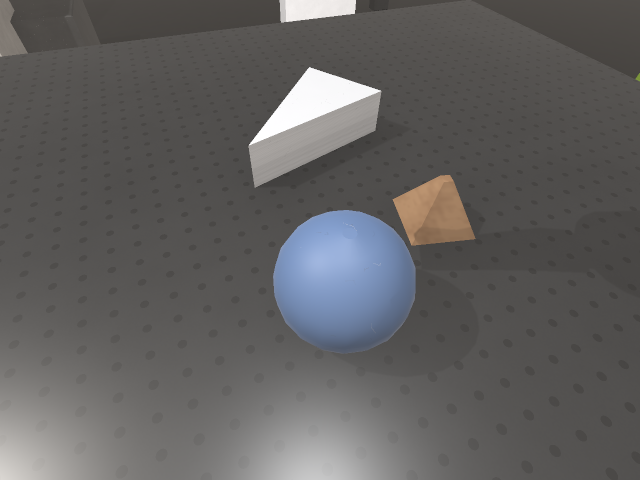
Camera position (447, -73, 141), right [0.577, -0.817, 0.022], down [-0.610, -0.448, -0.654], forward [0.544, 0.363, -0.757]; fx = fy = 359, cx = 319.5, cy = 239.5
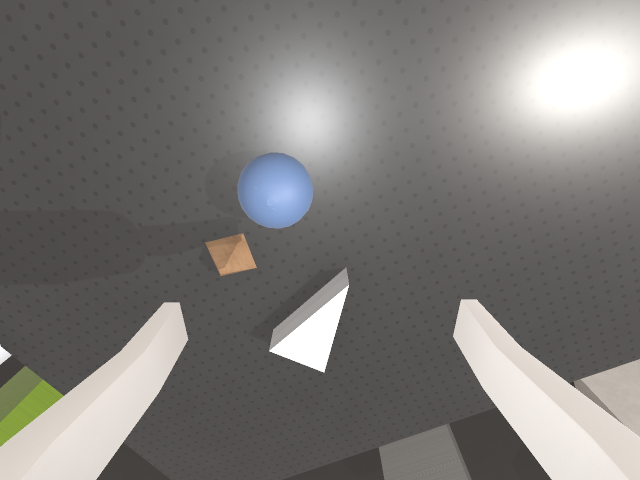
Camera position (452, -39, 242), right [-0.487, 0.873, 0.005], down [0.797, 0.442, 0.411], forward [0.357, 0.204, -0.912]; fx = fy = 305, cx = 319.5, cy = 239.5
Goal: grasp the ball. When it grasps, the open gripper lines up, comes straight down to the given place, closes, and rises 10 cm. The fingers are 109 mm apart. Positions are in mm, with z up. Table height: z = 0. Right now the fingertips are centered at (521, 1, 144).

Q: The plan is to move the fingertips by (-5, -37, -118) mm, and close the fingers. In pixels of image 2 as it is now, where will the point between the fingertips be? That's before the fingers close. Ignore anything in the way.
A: (277, 189)

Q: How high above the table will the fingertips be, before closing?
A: 26 mm

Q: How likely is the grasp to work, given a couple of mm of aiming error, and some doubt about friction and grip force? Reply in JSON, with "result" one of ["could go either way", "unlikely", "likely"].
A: {"result": "likely"}
